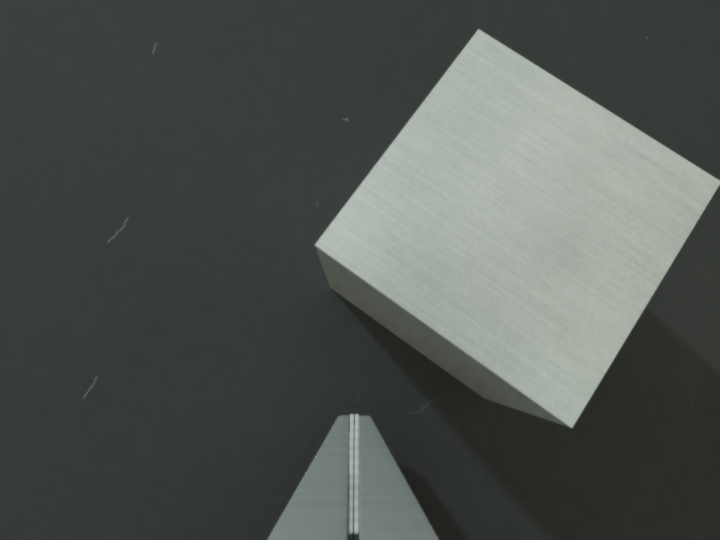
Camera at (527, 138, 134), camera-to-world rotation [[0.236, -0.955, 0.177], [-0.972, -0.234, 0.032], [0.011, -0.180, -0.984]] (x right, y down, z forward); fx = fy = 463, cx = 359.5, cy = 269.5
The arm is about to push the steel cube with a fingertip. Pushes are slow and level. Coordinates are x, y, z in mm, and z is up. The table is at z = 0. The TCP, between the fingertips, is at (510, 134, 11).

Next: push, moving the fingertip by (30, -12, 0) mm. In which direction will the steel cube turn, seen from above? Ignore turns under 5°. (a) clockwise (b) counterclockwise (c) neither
c

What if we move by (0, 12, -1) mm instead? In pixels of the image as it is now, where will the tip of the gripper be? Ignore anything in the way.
(309, 409)

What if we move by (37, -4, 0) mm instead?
(402, 284)
